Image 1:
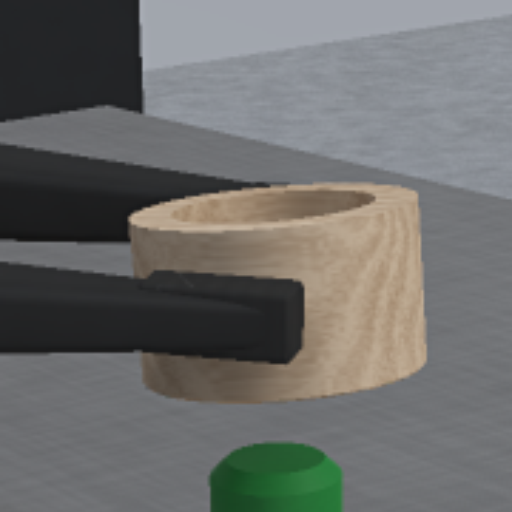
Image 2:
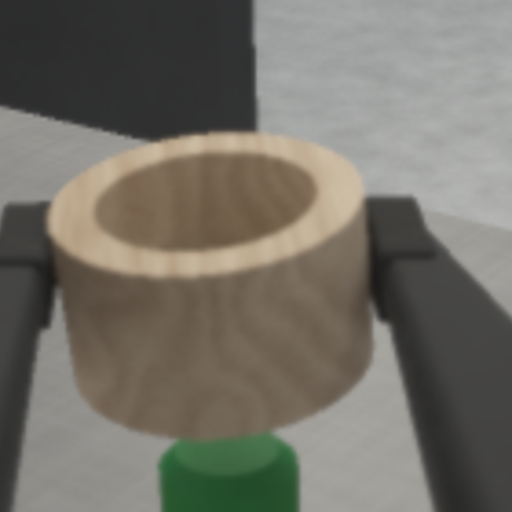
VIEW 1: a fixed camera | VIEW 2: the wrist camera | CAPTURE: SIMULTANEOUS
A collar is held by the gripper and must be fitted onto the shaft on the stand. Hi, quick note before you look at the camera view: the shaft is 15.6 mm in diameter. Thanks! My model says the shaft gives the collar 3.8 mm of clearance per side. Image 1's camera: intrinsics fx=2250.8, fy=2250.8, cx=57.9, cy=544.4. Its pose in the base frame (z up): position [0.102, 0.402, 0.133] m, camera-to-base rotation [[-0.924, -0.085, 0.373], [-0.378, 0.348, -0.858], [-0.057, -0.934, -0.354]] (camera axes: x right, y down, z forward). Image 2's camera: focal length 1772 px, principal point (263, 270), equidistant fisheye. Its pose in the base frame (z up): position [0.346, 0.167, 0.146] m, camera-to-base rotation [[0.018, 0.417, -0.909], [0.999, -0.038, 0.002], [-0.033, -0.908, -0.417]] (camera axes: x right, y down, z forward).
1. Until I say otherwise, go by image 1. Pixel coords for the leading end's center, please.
(283, 370)
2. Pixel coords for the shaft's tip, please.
(275, 457)
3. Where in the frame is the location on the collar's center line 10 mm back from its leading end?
(277, 284)
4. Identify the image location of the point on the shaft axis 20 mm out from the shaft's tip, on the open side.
(271, 291)
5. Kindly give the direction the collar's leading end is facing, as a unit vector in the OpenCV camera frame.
[0.10, 0.96, 0.28]
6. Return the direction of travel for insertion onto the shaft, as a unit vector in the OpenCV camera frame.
[0.06, 0.93, 0.35]
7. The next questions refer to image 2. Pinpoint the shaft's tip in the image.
(227, 448)
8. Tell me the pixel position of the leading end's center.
(223, 356)
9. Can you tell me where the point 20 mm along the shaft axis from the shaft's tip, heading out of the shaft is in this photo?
(219, 283)
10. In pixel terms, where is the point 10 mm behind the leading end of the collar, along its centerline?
(214, 275)
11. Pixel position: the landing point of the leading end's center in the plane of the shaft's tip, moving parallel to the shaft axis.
(227, 442)
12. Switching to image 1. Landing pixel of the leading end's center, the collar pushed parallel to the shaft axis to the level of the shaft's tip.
(285, 458)
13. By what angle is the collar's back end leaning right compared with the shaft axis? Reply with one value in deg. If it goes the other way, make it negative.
-3
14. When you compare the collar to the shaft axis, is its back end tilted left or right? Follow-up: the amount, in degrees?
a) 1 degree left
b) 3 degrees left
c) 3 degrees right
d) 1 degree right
b
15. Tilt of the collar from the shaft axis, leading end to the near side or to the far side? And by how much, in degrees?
near side, 4 degrees
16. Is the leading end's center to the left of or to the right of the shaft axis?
right
